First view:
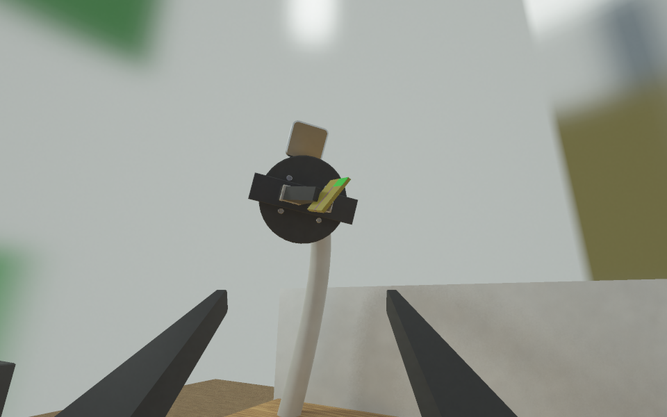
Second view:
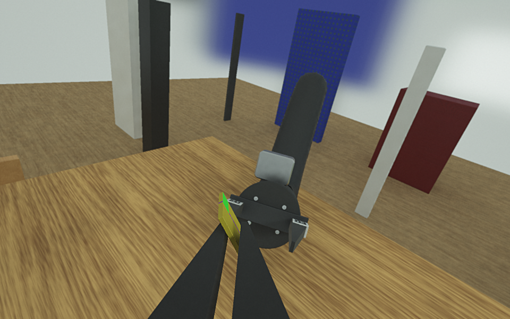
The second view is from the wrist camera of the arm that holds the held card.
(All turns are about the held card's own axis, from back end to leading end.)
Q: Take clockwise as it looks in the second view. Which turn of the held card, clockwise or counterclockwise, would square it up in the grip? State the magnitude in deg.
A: Clockwise, 26°

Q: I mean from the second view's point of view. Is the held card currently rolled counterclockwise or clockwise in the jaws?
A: Counterclockwise

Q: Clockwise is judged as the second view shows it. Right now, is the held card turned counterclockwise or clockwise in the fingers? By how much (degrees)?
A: Counterclockwise, 26°

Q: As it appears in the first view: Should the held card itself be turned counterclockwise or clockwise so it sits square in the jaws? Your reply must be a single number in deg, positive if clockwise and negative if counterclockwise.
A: -26

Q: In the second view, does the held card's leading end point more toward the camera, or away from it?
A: Away
